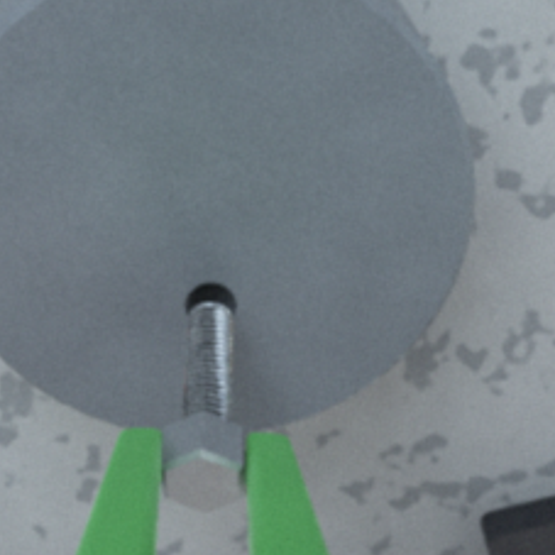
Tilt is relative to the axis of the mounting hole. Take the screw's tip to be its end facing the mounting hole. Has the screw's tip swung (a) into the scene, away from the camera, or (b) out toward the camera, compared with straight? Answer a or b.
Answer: b

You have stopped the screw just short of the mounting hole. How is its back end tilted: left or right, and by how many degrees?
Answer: Left, 3.5°

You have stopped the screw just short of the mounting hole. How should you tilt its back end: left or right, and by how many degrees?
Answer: Right, 3.5°

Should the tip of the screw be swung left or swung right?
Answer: It should be swung left.
